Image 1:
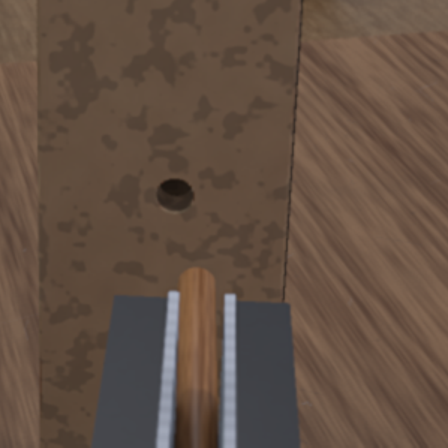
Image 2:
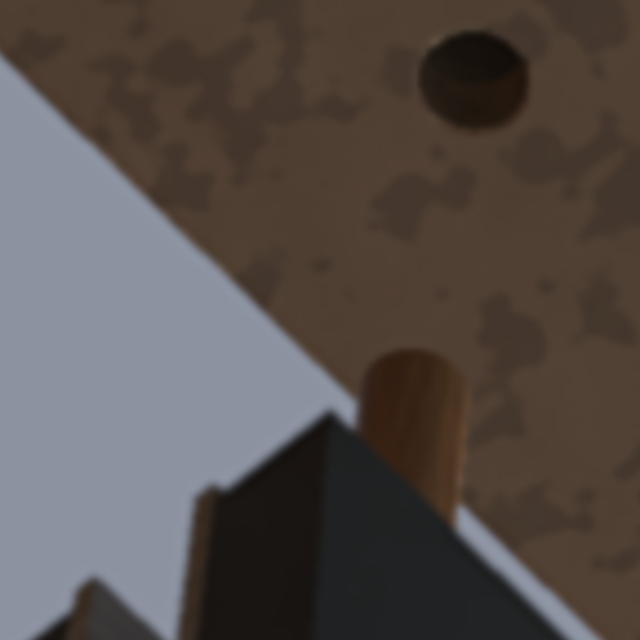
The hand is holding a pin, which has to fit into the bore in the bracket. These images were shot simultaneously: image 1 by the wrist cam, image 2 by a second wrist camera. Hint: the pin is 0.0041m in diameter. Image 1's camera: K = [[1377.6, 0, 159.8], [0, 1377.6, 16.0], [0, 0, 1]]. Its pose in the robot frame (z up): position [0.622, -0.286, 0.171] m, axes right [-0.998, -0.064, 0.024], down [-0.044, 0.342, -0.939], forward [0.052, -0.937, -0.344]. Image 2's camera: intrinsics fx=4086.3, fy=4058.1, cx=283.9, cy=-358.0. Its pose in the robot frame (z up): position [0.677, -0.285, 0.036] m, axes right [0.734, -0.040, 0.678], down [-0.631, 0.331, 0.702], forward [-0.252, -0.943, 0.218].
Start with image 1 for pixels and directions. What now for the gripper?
Shift the pin 3 mm left and 1 mm to the far side. Then guide it straight in.
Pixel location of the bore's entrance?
[174, 196]
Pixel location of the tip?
[196, 283]
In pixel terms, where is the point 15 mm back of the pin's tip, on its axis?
[196, 366]
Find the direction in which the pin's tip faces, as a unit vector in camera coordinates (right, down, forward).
[0.03, -0.37, 0.93]
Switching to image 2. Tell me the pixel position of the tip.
[413, 397]
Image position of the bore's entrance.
[473, 82]
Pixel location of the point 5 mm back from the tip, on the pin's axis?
[404, 467]
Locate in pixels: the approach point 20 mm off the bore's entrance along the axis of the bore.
[469, 319]
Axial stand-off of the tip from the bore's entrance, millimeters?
21 mm
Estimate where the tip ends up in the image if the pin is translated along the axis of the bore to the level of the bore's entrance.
[423, 136]
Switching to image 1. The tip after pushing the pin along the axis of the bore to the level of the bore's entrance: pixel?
[200, 193]
